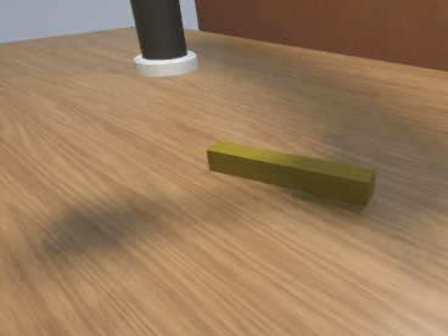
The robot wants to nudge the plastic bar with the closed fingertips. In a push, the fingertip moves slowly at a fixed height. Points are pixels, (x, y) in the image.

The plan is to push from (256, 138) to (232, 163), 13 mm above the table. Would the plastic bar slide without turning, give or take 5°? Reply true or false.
false
